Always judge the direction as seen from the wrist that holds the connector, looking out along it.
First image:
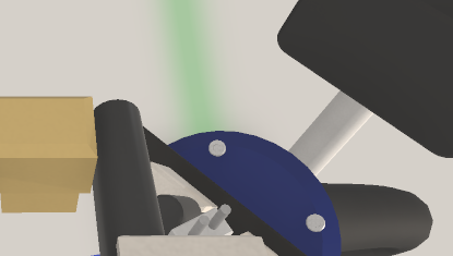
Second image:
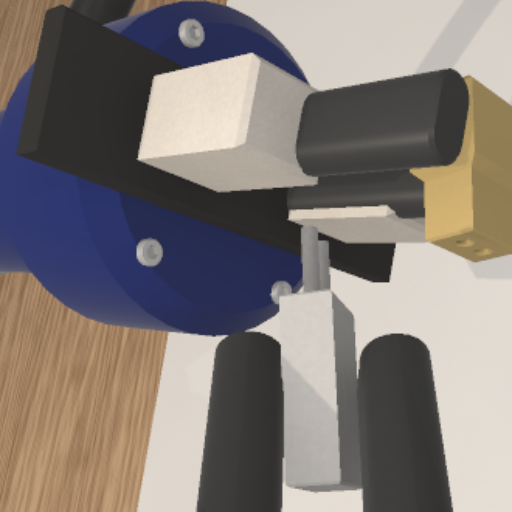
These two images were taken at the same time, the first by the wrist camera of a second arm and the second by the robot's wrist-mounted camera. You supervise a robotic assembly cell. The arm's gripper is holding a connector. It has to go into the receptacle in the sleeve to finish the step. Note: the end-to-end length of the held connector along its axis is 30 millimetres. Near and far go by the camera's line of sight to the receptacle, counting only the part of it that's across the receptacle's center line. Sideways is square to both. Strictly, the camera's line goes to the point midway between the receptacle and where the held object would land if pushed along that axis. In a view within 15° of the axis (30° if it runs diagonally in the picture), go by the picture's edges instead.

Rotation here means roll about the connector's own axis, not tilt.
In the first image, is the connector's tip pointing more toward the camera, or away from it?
Toward
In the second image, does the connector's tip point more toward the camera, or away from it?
Away
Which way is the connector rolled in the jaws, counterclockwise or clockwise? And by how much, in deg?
Counterclockwise, 17 deg
